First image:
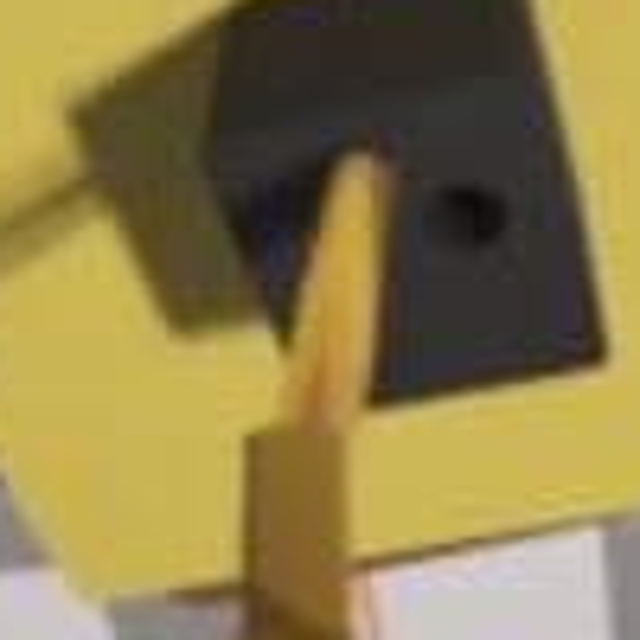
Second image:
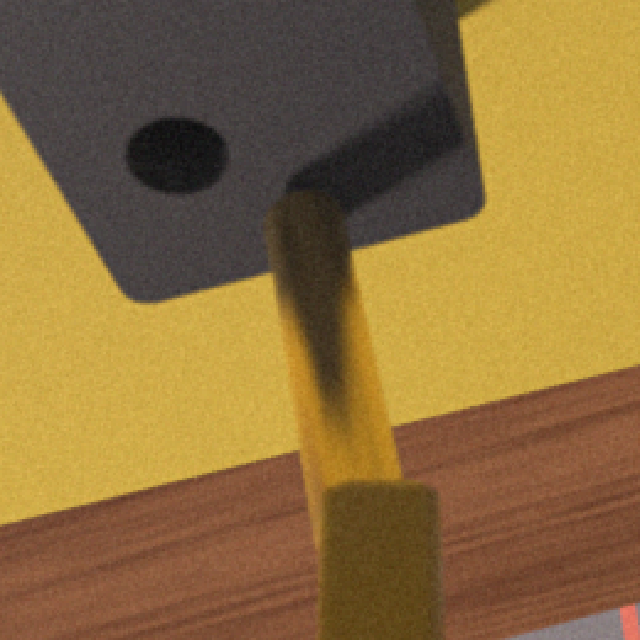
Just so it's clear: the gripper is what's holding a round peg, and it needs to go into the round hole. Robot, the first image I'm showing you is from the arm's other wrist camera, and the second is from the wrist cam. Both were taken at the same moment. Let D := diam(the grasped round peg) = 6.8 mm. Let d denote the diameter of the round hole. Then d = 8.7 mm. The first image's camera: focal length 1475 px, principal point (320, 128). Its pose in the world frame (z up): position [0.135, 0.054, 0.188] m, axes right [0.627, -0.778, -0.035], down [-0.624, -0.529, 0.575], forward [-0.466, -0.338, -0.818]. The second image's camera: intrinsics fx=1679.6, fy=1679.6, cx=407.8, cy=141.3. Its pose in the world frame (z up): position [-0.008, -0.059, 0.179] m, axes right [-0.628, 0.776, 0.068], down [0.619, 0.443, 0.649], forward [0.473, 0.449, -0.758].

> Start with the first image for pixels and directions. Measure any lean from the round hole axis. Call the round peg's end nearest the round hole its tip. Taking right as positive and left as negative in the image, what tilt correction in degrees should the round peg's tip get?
-6°
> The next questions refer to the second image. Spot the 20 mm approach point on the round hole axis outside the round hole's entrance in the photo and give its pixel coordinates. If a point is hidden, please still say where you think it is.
(167, 333)
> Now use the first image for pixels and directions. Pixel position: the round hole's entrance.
(463, 218)
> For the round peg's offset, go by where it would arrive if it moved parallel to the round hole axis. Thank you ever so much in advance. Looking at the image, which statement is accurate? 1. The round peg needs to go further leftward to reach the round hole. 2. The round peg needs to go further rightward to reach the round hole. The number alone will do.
2
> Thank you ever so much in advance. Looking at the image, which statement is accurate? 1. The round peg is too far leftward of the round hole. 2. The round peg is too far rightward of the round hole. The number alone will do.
1
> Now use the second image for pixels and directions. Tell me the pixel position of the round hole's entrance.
(177, 156)
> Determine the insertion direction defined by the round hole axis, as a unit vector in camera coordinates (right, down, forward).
[-0.07, -0.65, 0.76]
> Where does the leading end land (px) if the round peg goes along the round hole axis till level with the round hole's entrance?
(302, 204)
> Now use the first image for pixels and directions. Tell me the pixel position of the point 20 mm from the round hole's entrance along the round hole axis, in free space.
(473, 360)
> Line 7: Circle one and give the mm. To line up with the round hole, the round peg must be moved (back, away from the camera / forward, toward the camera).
Back, away from the camera, 6.6 mm
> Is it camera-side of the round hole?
Yes.
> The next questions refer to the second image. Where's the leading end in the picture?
(303, 218)
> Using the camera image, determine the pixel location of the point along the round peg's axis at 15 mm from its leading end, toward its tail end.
(326, 338)
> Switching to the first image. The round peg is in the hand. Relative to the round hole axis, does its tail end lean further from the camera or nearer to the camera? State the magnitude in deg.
Further, 4 degrees
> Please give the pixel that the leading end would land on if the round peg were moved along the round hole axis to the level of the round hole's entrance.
(361, 167)
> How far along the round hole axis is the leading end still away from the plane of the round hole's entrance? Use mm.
1.7 mm
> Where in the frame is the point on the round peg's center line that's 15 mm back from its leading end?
(342, 288)
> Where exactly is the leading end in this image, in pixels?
(361, 178)
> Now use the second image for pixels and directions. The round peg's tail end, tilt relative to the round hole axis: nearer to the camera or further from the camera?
Nearer
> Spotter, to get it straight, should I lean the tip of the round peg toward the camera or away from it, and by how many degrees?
Toward the camera, 4°
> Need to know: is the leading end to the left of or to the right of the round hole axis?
Right
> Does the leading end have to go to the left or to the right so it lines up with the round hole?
Left
